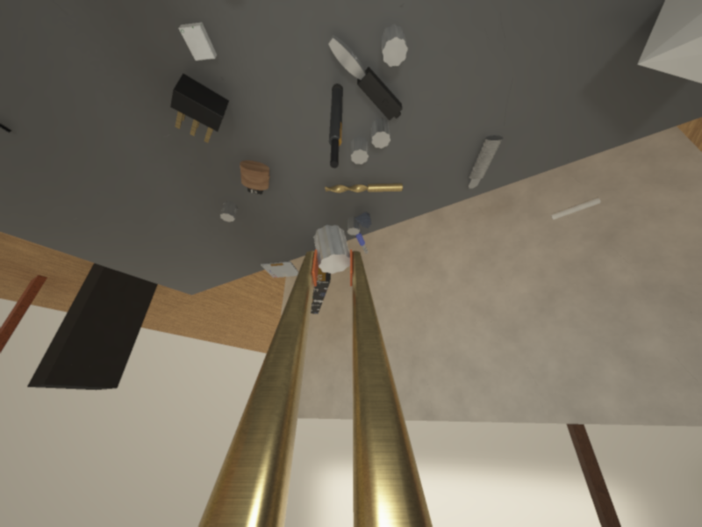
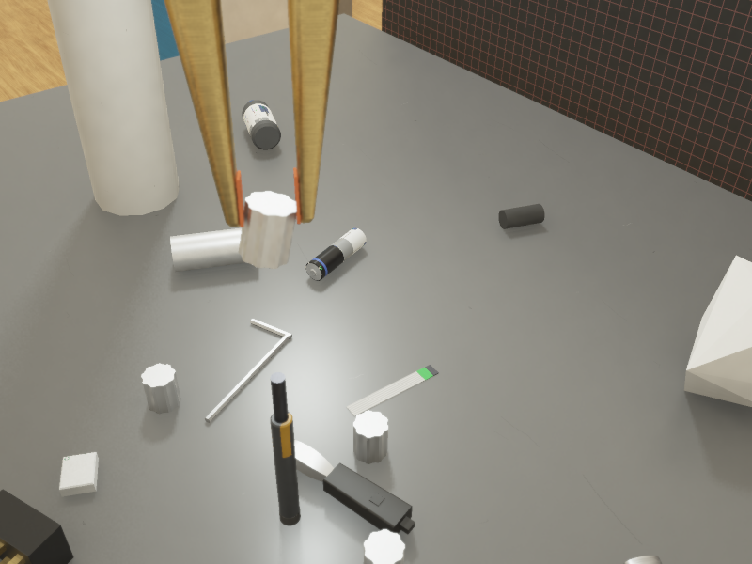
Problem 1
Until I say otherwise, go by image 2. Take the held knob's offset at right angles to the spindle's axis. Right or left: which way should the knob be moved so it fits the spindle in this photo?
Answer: right

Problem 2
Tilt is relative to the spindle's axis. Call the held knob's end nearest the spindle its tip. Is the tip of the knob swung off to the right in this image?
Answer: No.

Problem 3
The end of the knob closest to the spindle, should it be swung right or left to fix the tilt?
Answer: It should be swung right.

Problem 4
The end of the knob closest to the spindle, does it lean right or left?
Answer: It leans left.

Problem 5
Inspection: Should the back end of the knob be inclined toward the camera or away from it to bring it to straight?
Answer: The back end should be inclined 5.0° toward the camera.

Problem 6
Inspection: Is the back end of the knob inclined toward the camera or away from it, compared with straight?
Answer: The back end is inclined 5.0° away from the camera.
